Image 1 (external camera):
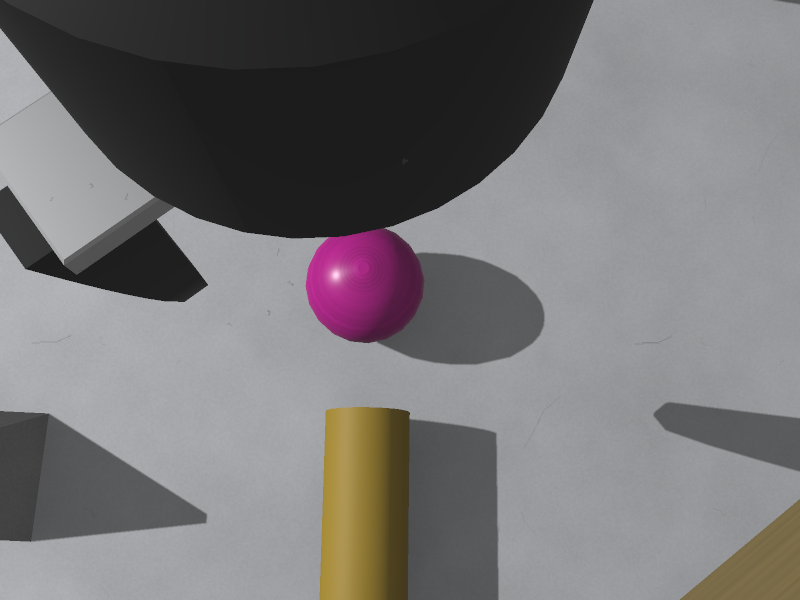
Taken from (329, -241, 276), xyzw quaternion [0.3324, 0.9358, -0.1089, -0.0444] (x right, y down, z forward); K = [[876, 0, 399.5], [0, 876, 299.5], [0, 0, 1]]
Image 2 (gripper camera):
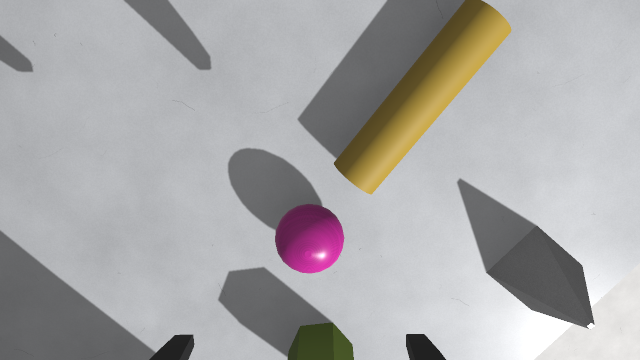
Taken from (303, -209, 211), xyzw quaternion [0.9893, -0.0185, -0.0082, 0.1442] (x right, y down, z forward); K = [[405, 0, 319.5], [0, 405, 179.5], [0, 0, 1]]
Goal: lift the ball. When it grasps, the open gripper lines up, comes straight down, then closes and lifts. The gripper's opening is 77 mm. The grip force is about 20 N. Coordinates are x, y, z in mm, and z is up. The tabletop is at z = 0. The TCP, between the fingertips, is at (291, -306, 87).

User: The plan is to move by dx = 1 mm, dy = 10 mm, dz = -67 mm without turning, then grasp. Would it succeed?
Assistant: Yes

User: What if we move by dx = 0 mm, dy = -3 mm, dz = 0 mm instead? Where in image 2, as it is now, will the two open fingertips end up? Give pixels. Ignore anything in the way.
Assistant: (195, 347) and (405, 346)

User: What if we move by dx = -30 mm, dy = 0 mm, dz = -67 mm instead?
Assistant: (176, 256) and (324, 255)

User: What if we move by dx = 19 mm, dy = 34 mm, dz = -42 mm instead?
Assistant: (255, 210) and (431, 208)

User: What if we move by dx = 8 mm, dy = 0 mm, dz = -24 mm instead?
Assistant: (230, 301) and (414, 300)

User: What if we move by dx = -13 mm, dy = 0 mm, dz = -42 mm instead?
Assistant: (195, 280) and (361, 279)

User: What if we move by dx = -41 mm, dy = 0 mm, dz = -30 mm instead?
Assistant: (122, 296) and (298, 295)
